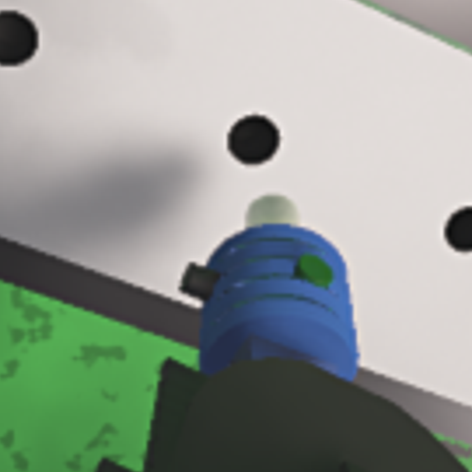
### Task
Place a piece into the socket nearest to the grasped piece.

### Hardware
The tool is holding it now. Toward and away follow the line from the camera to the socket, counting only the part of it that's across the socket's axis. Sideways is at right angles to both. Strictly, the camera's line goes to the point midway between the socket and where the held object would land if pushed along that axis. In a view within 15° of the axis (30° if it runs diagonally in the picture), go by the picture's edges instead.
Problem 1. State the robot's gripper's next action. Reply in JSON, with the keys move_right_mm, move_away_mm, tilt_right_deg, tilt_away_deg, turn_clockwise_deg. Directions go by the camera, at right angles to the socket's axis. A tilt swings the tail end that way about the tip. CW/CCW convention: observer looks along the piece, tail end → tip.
{"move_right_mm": 1.5, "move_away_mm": -1.7, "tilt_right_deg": 13, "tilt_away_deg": -10, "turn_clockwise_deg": 0}
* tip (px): [272, 215]
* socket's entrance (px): [253, 140]
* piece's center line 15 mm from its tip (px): [277, 330]
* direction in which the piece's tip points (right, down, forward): [0.00, -0.48, 0.88]
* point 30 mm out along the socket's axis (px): [313, 261]
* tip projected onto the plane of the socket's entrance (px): [247, 158]
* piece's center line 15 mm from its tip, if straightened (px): [305, 290]
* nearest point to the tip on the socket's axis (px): [279, 193]
